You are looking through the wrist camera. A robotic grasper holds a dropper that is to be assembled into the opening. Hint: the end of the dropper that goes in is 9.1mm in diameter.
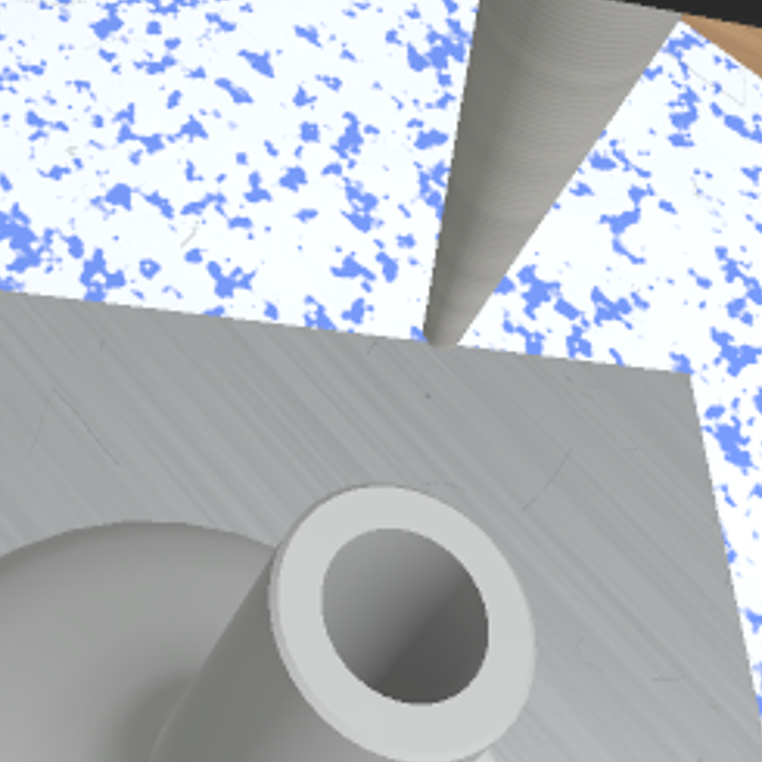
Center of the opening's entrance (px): [405, 613]
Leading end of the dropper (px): [441, 333]
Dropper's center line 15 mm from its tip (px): [516, 146]
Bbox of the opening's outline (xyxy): [321, 528, 488, 704]
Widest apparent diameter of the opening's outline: 188 px
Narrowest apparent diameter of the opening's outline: 154 px
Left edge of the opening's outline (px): [321, 607]
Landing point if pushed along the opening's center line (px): [308, 536]
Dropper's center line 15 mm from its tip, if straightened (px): [553, 161]
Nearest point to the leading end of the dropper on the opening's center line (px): [559, 420]
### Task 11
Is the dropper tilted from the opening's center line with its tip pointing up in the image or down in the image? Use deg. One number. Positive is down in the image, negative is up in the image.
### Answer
3
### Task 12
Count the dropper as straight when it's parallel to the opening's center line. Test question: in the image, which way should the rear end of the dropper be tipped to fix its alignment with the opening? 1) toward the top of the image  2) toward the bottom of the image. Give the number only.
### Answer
2
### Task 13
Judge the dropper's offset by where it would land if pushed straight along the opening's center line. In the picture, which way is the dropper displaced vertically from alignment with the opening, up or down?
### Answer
Up
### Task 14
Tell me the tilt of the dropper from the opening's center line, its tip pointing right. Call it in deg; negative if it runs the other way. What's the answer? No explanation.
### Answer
6
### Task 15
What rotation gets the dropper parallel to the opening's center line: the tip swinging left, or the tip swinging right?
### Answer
Left
